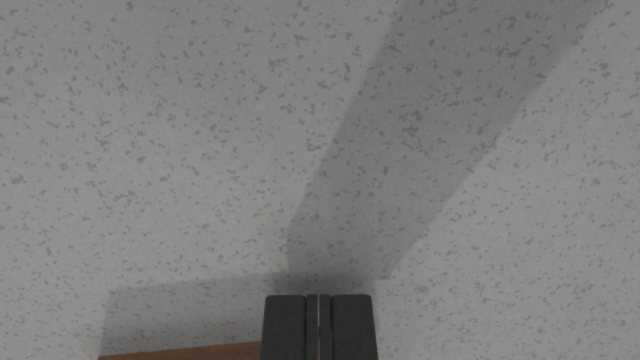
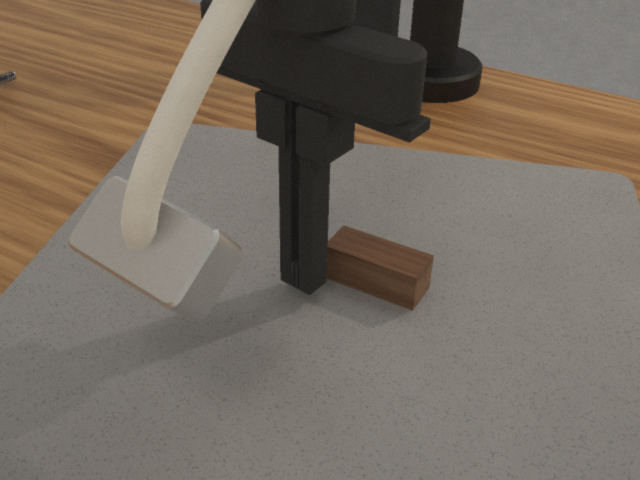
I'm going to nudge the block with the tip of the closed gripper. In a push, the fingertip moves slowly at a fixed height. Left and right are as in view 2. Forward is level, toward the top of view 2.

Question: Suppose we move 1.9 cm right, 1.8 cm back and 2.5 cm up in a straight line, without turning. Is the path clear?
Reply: Yes.
